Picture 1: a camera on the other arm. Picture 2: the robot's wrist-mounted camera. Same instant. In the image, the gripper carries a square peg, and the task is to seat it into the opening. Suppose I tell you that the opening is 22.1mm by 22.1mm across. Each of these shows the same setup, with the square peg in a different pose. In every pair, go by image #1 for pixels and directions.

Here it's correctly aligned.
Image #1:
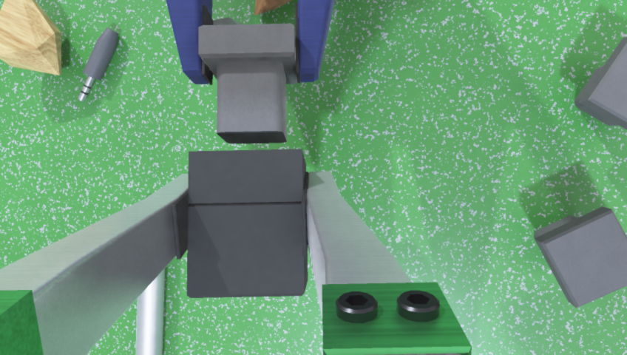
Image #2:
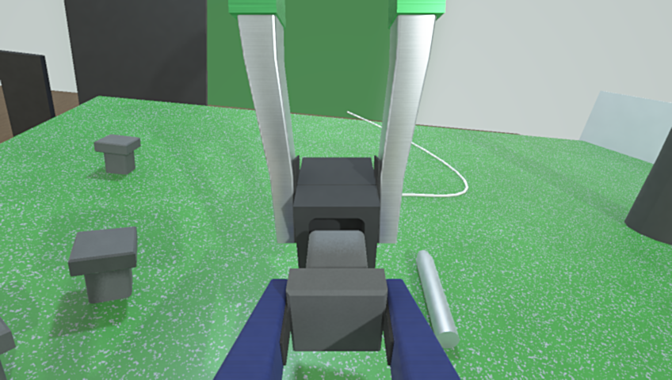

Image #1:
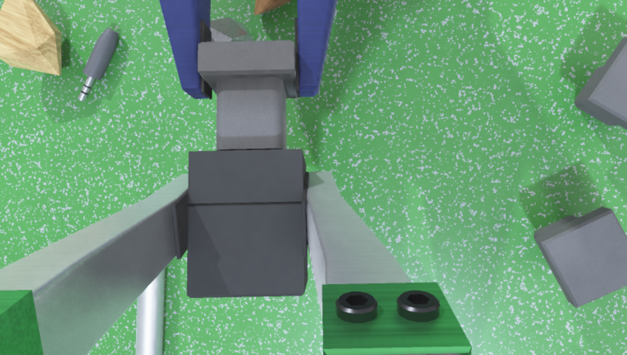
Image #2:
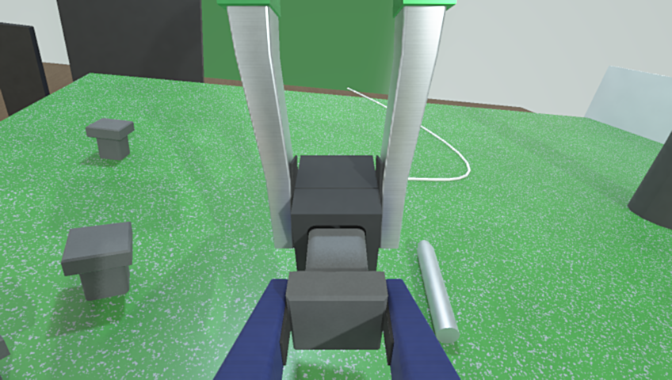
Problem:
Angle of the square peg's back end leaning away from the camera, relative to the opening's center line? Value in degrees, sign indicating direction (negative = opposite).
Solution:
0

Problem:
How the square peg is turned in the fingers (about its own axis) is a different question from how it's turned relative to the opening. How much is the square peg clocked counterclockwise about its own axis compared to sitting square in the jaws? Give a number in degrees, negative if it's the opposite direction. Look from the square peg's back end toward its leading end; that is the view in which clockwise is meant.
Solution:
0

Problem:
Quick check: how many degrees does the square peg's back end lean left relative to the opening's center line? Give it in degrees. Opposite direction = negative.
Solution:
0
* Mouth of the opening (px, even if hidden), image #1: (253, 158)
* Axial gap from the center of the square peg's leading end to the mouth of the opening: 0.0014 m

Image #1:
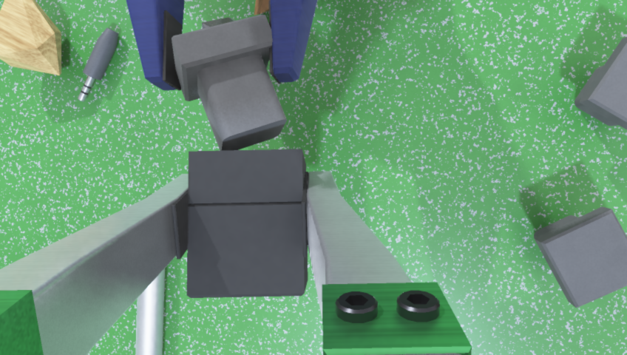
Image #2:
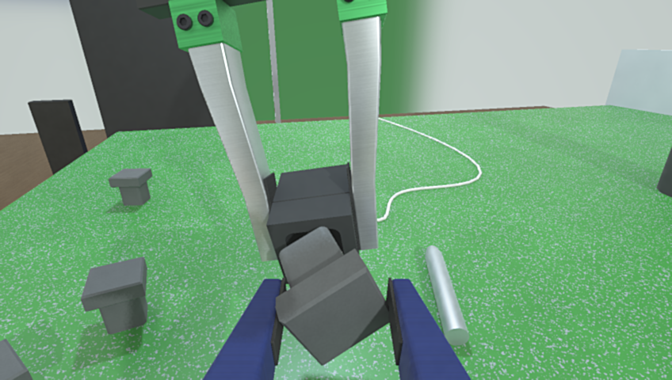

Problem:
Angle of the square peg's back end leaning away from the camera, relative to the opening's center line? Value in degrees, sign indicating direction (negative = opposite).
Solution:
3

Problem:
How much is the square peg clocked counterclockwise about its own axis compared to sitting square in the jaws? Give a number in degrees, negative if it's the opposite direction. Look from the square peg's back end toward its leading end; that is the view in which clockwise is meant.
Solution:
24

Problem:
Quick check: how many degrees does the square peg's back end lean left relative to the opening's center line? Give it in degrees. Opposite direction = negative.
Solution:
20
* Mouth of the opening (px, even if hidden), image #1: (253, 158)
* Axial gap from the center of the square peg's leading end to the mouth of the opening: 0.0061 m

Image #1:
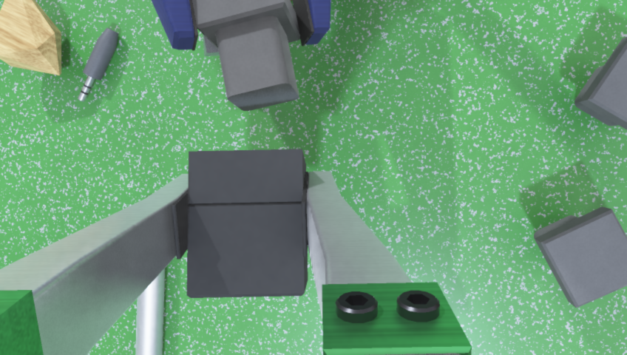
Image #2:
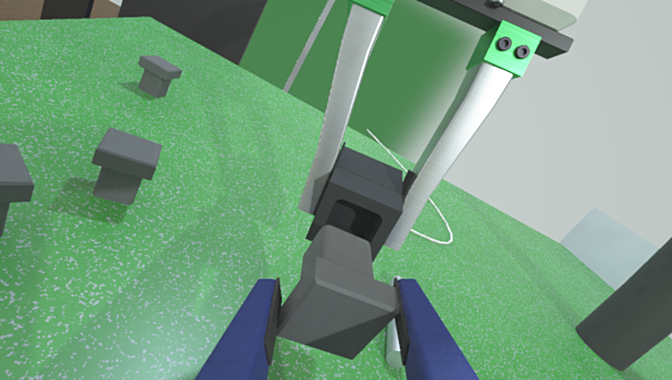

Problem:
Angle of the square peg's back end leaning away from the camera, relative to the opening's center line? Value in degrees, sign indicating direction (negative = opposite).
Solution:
2

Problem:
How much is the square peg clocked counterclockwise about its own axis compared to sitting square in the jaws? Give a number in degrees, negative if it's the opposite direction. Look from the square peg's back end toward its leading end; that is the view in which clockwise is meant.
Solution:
-29

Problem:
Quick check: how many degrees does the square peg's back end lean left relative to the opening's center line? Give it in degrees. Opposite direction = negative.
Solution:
10
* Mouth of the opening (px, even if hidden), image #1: (253, 158)
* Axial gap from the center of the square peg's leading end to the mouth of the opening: 0.0200 m

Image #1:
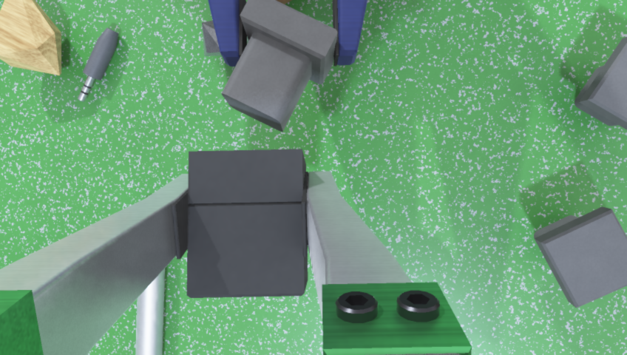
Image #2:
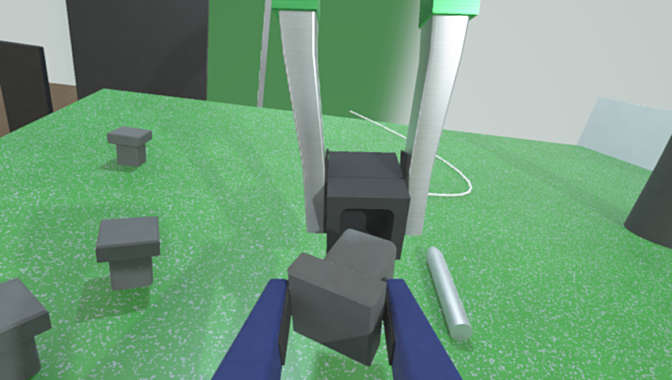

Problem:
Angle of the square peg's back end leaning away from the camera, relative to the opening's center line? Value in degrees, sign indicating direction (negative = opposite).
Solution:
-5

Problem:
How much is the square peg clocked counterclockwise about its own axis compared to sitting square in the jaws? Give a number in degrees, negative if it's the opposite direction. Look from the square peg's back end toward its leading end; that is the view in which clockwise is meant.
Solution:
0

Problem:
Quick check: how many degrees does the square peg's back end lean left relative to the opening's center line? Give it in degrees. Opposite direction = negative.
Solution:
-27
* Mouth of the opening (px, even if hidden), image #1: (253, 158)
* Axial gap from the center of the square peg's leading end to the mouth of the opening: 0.0149 m
